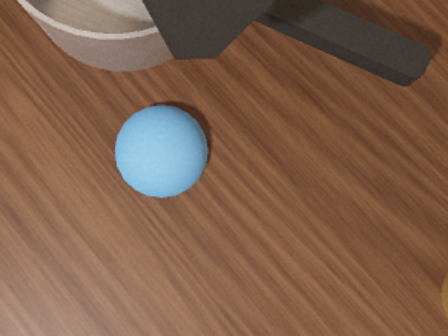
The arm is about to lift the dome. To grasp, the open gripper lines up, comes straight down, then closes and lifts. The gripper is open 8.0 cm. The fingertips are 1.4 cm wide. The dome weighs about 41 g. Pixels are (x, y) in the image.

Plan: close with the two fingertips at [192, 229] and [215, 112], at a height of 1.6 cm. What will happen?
A finger catches its edge, and pushes it aside.
